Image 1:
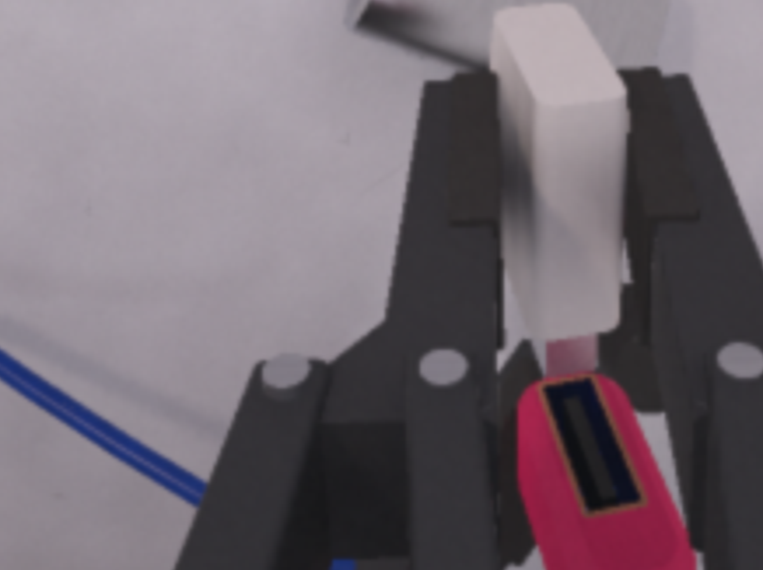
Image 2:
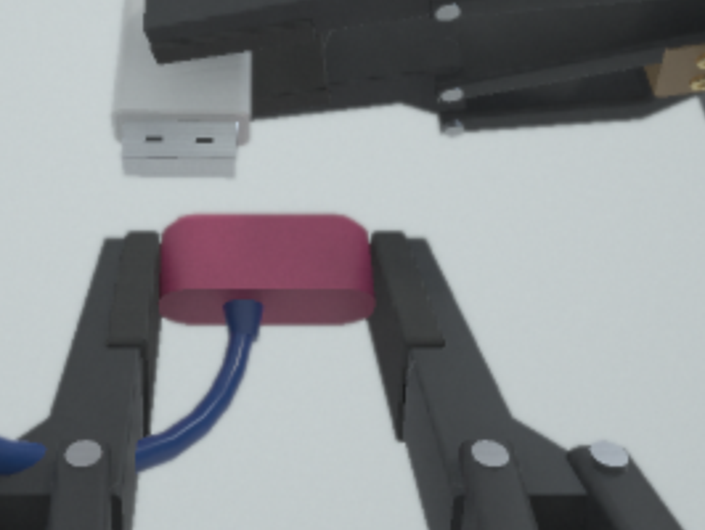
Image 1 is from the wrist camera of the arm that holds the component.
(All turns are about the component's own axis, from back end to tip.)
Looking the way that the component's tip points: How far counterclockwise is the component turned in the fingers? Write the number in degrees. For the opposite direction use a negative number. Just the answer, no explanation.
13
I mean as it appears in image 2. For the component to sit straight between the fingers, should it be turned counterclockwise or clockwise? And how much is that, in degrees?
Counterclockwise, 13°
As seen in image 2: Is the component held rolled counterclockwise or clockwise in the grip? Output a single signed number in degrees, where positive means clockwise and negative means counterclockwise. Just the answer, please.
13
